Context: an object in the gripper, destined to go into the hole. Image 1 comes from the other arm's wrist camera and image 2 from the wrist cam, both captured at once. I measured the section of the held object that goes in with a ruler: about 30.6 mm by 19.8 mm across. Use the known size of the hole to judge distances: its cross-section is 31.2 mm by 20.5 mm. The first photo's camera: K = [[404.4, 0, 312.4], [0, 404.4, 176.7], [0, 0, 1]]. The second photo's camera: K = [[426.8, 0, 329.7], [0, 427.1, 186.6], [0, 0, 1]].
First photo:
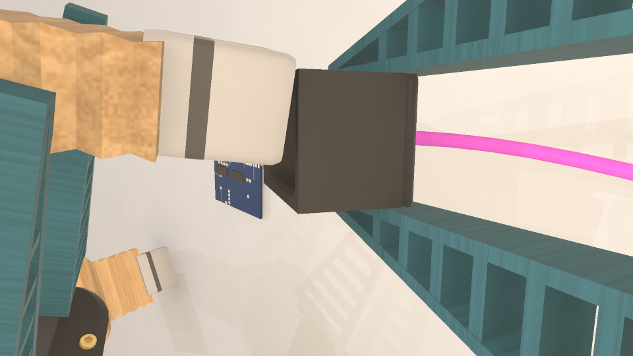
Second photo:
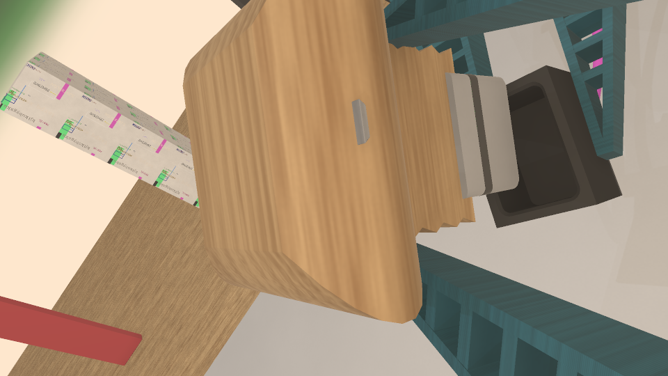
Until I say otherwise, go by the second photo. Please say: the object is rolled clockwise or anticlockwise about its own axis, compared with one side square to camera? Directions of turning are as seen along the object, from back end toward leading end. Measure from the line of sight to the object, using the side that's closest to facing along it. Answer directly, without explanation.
anticlockwise
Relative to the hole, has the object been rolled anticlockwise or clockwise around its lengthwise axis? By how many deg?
clockwise, 11 degrees
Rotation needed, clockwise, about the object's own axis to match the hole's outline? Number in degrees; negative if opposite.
-11
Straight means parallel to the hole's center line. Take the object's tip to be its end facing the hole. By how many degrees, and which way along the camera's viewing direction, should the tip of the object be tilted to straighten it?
6° away from the camera
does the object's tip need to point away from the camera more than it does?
yes
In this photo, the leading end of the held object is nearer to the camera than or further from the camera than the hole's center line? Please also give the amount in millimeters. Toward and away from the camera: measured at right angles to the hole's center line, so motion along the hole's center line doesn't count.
further, 10.0 mm
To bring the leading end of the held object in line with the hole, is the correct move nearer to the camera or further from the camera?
nearer
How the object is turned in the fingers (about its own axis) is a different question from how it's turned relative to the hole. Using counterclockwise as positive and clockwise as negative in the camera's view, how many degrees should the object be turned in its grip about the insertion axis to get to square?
-13°
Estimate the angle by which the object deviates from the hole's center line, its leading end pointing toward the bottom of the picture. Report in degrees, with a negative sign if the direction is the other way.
-2
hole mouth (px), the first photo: [277, 137]
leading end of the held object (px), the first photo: [273, 100]
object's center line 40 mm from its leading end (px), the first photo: [53, 71]
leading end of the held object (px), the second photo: [481, 138]
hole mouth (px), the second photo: [520, 151]
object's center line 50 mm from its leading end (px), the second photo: [348, 146]
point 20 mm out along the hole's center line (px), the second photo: [485, 153]
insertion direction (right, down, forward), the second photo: [0.73, -0.08, 0.68]
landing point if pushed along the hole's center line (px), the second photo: [485, 138]
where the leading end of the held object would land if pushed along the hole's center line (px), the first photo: [284, 100]
